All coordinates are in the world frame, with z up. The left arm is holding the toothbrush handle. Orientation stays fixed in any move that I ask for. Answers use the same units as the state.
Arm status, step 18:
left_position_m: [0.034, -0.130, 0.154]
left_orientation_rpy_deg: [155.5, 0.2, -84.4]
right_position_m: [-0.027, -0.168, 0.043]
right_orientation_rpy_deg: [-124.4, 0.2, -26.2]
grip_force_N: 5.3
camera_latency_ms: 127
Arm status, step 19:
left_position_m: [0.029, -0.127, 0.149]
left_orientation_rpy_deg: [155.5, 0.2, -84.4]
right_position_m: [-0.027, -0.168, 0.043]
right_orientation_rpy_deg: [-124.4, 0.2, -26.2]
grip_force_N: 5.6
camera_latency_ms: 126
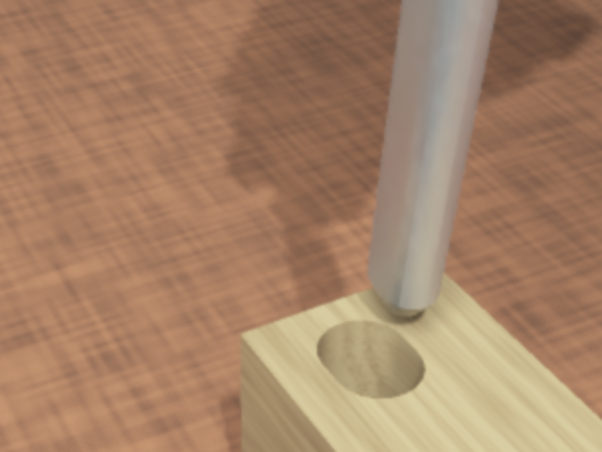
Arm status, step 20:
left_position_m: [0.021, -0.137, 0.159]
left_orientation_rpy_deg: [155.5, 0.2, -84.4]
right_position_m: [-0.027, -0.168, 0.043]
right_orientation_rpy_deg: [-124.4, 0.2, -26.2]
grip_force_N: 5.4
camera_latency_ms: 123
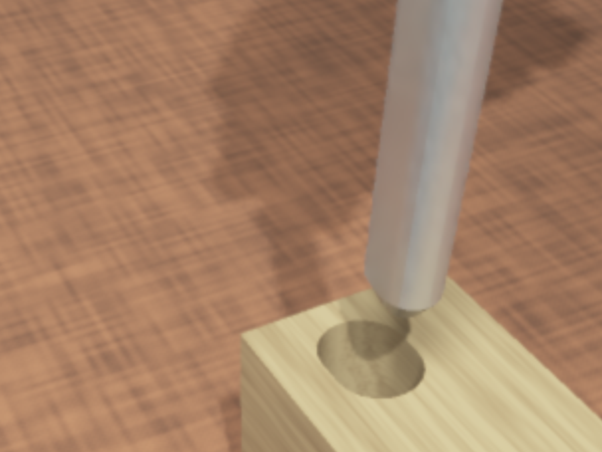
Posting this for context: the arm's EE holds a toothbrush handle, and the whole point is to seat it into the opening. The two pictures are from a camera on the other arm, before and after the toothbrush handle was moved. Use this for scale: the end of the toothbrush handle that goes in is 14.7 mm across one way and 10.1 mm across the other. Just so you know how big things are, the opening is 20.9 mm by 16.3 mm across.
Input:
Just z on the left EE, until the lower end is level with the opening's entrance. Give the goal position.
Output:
[0.021, -0.137, 0.145]

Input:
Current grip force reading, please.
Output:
5.4 N
